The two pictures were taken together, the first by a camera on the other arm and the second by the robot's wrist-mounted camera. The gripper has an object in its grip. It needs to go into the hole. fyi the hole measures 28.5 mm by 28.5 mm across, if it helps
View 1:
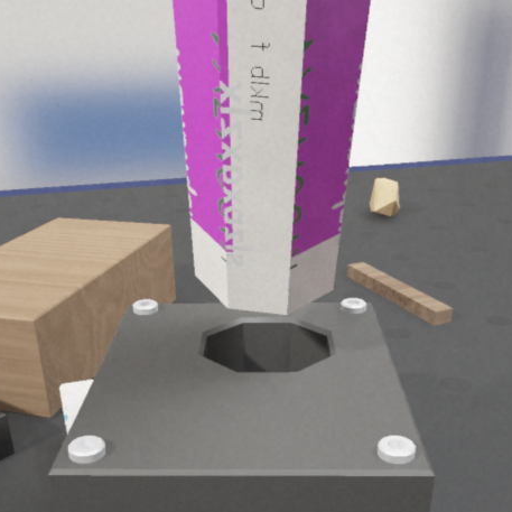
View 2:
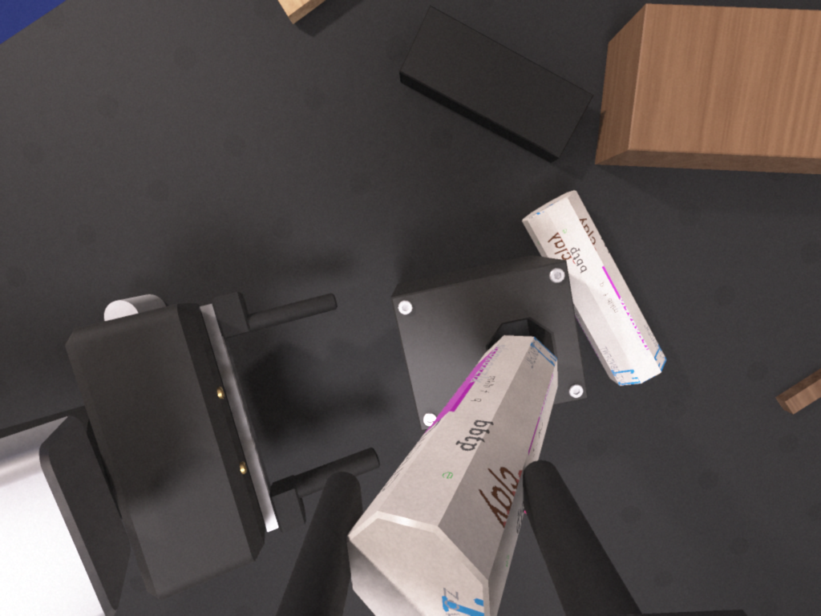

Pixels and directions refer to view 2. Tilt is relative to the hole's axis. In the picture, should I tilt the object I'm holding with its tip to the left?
Yes
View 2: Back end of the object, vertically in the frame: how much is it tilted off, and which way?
6.1°, down
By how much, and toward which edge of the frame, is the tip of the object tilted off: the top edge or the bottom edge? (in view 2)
6.1° toward the top edge
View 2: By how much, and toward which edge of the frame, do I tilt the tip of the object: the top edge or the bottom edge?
6.1° toward the bottom edge
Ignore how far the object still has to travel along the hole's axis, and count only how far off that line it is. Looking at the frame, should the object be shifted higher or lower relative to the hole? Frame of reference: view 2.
Higher
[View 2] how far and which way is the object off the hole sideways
5.2 mm left
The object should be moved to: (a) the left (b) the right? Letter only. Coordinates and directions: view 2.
b
